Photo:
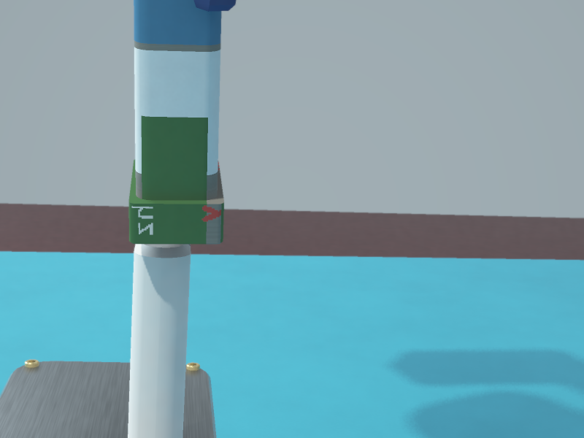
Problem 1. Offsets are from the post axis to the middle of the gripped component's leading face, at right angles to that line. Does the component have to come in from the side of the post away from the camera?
No

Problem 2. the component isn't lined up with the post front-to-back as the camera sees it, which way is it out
forward, toward the camera

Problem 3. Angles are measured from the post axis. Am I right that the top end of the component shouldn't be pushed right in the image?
No

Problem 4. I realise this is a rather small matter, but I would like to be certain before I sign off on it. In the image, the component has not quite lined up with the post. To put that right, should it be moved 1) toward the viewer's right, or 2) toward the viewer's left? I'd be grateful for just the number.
2

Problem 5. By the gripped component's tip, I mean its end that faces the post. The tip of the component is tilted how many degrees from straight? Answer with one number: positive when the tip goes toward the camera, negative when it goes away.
-12°

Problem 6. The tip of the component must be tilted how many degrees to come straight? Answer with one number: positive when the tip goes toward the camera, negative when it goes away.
+12°
